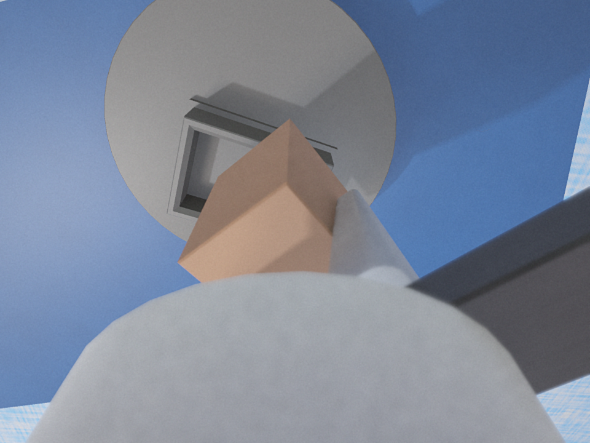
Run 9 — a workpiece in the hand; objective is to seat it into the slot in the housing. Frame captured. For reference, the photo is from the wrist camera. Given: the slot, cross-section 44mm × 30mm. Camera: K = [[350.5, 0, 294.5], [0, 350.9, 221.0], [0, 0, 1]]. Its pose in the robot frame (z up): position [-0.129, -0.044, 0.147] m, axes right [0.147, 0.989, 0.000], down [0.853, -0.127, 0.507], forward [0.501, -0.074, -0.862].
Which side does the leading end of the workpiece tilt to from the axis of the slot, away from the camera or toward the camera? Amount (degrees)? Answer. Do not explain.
0.0°
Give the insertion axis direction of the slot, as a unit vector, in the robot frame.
[0.00, 0.00, -1.00]
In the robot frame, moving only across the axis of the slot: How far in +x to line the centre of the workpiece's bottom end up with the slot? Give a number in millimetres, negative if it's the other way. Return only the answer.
0.3
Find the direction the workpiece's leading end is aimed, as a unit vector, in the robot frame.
[0.00, 0.00, -1.00]
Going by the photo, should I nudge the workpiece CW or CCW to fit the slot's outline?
Nudge it 32.7° CCW.
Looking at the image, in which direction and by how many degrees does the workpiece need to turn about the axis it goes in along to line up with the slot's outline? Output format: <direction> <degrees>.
counterclockwise 32.7
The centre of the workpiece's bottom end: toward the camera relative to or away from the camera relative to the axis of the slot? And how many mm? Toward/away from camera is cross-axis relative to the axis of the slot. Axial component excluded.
Toward, 5.6 mm
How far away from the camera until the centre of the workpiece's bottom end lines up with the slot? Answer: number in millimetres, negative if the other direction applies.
5.6
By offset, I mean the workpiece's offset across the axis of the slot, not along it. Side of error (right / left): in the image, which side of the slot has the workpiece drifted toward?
Right
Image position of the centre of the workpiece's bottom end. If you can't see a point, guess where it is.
(296, 198)
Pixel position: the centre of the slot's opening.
(247, 191)
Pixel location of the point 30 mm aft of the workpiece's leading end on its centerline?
(297, 252)
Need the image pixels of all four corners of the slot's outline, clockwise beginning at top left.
(193, 131), (320, 172), (292, 241), (177, 208)
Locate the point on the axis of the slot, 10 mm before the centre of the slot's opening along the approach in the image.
(243, 204)
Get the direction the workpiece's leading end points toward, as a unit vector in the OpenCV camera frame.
[0.00, -0.51, 0.86]
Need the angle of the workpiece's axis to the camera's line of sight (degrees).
26.7°
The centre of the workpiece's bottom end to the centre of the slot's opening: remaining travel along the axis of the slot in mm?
11.6 mm
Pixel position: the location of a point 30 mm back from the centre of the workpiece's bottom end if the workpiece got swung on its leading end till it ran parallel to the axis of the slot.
(297, 252)
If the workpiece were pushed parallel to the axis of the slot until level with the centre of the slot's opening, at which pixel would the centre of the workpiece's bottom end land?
(296, 183)
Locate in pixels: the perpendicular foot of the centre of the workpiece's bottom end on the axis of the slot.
(242, 206)
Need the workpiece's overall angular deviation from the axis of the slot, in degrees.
0.0°
